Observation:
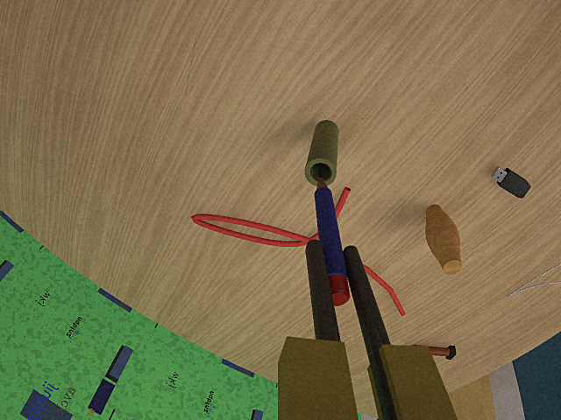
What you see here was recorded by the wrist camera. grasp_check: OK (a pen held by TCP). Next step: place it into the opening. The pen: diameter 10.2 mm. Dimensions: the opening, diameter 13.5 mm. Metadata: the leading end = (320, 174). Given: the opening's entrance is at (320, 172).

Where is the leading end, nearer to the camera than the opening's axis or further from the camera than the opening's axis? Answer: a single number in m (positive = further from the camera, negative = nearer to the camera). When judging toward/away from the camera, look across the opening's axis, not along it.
0.000
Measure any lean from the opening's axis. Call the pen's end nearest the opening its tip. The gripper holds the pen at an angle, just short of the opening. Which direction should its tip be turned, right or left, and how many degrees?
Right, 9 degrees
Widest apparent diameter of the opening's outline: 21 px
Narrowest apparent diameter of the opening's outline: 18 px
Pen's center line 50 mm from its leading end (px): (327, 221)
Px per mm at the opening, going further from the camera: 1.4
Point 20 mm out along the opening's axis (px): (317, 188)
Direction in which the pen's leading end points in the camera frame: [0.03, -0.57, 0.82]
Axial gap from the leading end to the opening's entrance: 0.002 m
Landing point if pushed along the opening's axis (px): (320, 172)
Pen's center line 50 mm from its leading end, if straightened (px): (312, 220)
